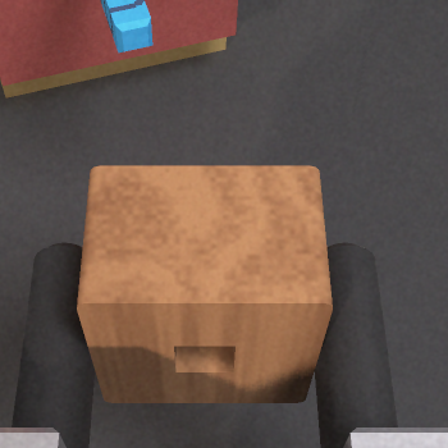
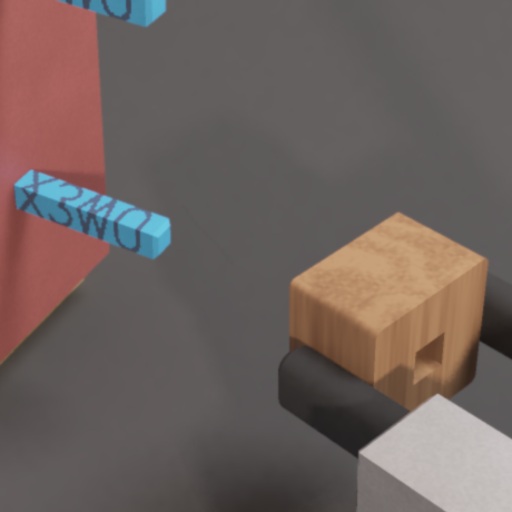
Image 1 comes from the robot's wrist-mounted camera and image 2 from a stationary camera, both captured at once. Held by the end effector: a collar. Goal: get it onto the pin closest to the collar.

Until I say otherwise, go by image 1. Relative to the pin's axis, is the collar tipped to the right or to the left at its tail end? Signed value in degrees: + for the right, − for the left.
-16.1
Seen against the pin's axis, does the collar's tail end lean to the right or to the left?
left
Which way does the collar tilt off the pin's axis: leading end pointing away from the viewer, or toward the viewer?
away
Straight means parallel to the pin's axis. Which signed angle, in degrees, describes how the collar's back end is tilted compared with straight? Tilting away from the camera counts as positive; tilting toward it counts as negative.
-6.4°
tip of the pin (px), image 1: (135,39)
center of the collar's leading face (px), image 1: (204,231)
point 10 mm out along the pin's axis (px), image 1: (151,82)
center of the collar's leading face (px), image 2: (343,307)
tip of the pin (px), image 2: (164,240)
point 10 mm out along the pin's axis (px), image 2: (207,256)
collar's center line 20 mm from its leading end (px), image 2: (425,356)
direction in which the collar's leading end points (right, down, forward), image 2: [-0.67, -0.45, 0.60]
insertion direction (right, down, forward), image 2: [-0.86, -0.33, 0.40]
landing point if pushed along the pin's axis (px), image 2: (164,242)
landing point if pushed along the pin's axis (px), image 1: (135,41)
